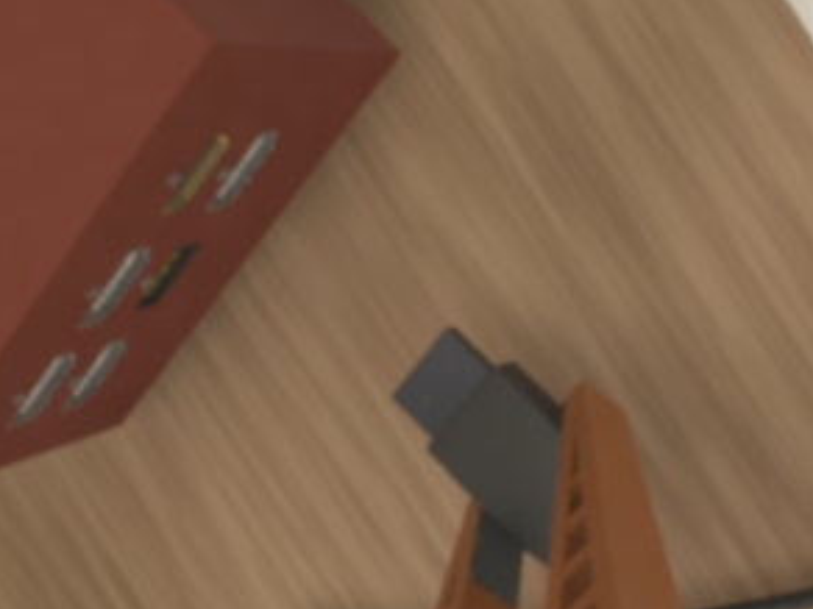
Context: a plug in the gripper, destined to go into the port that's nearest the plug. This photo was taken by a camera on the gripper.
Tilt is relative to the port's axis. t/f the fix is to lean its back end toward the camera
false

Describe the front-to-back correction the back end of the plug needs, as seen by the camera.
Leaning away from the camera

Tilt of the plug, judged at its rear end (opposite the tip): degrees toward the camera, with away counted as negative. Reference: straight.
4°

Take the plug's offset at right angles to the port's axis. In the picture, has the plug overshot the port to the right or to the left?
It has overshot to the left.

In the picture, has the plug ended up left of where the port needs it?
Yes

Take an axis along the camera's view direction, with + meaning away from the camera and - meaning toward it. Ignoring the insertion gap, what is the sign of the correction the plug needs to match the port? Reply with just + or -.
-

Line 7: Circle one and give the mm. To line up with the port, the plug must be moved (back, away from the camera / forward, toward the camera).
Forward, toward the camera, 2.2 mm

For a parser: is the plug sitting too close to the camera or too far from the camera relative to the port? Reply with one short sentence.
It is too far from the camera.
